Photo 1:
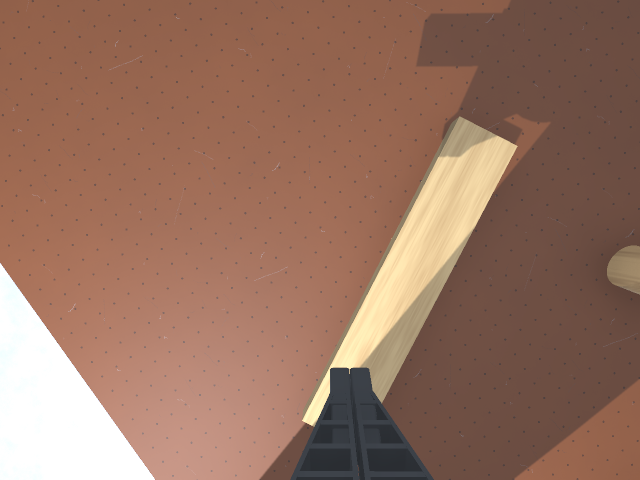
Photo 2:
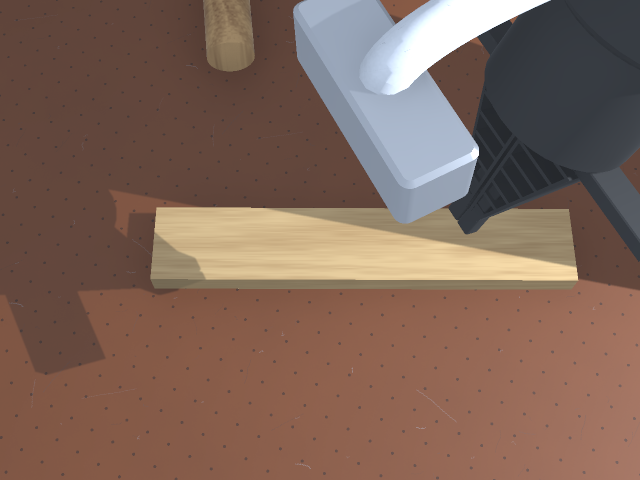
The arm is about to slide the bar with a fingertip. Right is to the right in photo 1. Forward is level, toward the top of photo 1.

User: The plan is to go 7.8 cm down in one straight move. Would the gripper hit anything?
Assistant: No.
